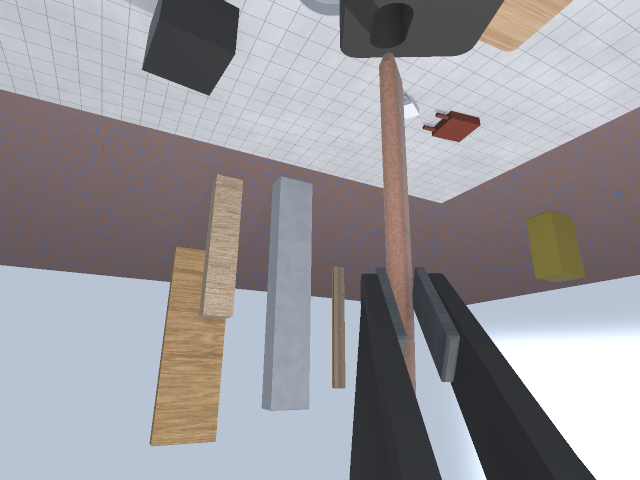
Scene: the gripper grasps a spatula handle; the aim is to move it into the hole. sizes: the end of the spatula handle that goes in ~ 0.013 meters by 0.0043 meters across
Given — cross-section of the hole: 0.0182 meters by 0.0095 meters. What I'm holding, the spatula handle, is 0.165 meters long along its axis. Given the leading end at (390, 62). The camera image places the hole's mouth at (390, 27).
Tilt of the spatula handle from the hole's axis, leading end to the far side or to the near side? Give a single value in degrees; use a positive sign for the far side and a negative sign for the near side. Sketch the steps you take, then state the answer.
If it were straight, the spatula handle would be seen about 61° from end-on
It's seen about 55° from end-on
Its rear end leans 61 - 55 = 6° to the near side, so its leading end points to the far side
=> 6
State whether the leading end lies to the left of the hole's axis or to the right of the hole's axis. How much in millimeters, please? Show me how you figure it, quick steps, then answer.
Leading end at (390, 62), hole at (390, 27)
Gap along the axis ≈ 6.0 mm
Pushed straight in, it lands at (390, 40)
Its miss has a component of 0.8 px left
Scale that way ≈ 3.98 px/mm
Offset = 0.8 / 3.98 = 0.2 mm
=> left, 0.2 mm
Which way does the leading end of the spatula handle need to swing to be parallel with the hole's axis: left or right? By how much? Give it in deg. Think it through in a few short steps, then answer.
Leading end at (390, 62)
50 mm back along its center line: (398, 249)
If it were straight, that would be at (395, 252)
The difference has a component of 3.6 px right
At about 4.18 px/mm, that's 3.6 / 4.18 = 0.9 mm
Its rear end leans asin(0.9 / 50) = 1° that way, so its leading end points left
=> right, 1°
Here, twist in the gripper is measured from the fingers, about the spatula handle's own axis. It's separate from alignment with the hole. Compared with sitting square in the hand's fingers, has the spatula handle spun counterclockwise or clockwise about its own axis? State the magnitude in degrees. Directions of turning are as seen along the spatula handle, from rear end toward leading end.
counterclockwise, 21°
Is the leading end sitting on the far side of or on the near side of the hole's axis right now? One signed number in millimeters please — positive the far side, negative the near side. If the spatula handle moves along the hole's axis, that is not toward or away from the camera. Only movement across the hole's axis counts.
5.3
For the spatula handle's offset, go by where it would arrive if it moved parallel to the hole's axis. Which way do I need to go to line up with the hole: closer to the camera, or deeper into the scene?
Closer to the camera.
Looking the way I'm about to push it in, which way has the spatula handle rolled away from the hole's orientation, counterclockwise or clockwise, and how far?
Counterclockwise, 21°.
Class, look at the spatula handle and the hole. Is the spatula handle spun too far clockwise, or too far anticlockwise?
anticlockwise
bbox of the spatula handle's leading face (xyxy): [383, 52, 397, 70]
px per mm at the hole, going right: 4.1
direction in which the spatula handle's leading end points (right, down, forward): [0.00, -0.98, 0.20]
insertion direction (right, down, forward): [-0.01, -1.00, 0.09]
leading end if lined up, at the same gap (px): (391, 50)
